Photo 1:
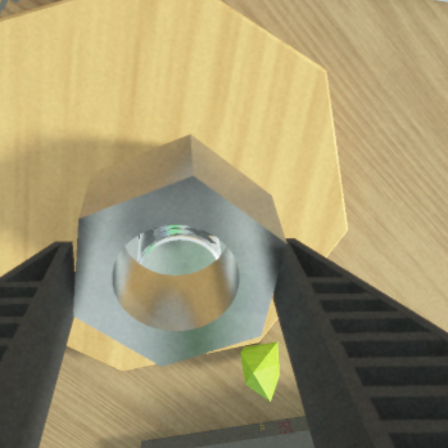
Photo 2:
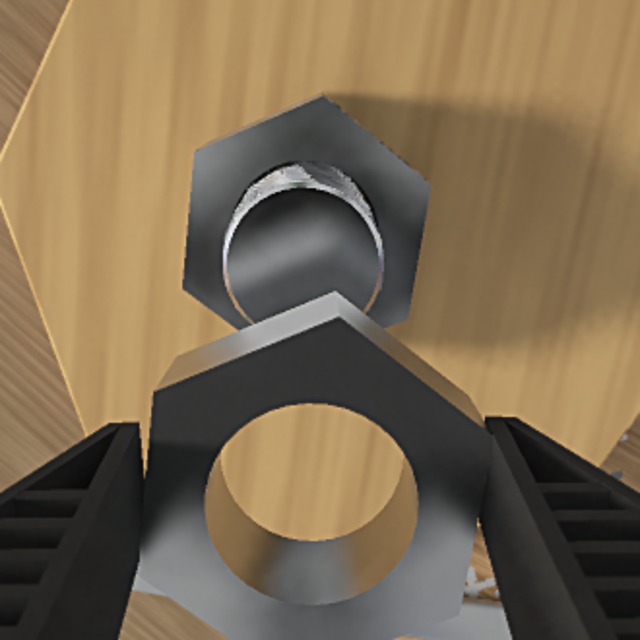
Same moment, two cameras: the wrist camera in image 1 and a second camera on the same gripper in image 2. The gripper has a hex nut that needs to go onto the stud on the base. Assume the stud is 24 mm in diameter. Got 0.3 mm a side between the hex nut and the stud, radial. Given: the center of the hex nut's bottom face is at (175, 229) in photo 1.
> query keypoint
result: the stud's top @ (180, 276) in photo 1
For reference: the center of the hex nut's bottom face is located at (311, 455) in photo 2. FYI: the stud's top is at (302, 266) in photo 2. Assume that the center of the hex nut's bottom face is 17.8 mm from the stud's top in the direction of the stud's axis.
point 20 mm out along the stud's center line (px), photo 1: (180, 318)
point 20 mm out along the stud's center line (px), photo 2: (301, 296)
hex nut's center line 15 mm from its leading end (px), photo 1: (175, 266)
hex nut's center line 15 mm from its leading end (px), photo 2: (311, 492)
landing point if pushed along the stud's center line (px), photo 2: (312, 412)
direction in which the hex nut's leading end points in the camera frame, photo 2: [0.00, -0.30, 0.95]
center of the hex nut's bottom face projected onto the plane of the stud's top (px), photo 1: (175, 198)
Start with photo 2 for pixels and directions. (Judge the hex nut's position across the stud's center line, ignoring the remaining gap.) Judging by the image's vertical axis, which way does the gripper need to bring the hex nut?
Up
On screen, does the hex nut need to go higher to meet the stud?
Yes
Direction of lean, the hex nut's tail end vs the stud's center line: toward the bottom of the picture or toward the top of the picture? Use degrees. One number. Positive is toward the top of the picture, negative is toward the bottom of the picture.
4
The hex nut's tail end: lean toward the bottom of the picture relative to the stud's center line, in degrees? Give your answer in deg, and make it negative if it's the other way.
-4
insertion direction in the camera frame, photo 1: [0.00, -0.48, 0.88]
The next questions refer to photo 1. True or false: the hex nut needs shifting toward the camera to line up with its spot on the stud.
False
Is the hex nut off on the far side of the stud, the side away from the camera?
No
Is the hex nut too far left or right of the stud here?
left
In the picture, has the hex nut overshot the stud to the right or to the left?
It has overshot to the left.
